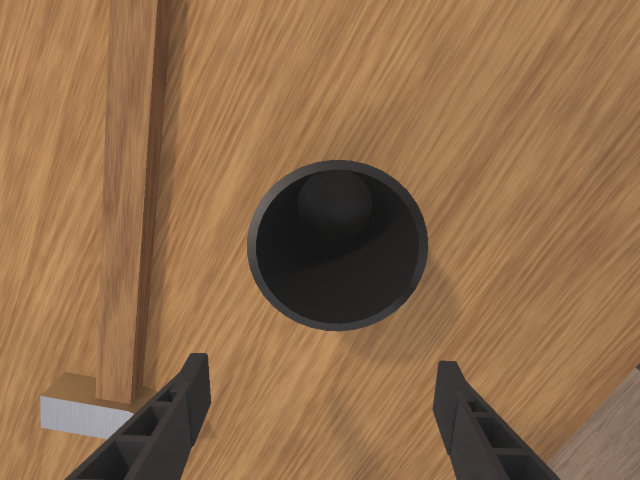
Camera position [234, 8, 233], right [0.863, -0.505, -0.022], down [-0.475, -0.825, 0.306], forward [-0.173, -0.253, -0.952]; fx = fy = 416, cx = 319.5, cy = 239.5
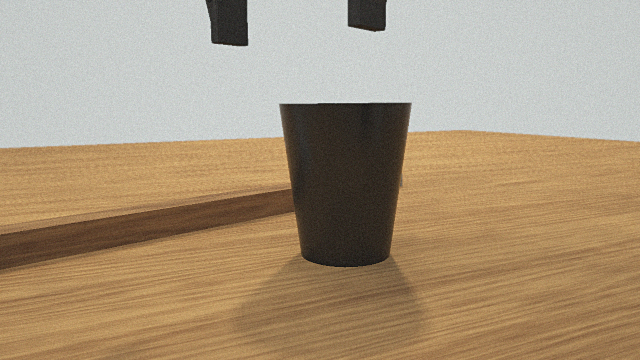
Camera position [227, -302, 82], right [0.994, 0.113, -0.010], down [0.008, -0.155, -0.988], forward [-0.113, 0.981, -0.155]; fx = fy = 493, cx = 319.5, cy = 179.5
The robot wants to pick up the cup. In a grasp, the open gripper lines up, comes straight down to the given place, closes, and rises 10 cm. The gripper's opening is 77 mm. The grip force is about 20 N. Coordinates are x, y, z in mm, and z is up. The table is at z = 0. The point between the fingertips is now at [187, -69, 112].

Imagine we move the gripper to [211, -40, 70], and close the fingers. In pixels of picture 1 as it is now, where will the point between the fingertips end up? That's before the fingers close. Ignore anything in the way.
[338, 241]

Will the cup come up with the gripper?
Yes.
